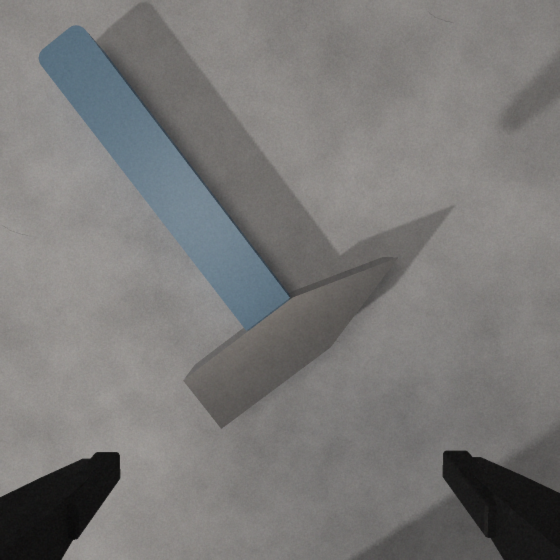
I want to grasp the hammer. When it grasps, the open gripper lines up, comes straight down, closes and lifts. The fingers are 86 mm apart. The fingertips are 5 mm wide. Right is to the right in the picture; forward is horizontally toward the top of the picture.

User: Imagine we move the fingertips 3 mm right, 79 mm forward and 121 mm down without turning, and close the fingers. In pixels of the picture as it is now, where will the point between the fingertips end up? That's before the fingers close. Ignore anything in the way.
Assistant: (286, 210)

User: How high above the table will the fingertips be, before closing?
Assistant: 10 mm

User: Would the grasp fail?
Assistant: Yes

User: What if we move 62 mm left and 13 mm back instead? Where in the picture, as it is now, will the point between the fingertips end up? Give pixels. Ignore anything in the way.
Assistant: (49, 511)

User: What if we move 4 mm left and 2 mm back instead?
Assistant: (264, 472)

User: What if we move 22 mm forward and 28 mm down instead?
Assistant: (281, 357)

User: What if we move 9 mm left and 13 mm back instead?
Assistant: (246, 512)

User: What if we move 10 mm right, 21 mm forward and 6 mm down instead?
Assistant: (318, 381)

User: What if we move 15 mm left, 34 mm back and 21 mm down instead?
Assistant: (233, 535)

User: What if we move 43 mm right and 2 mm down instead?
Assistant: (440, 460)
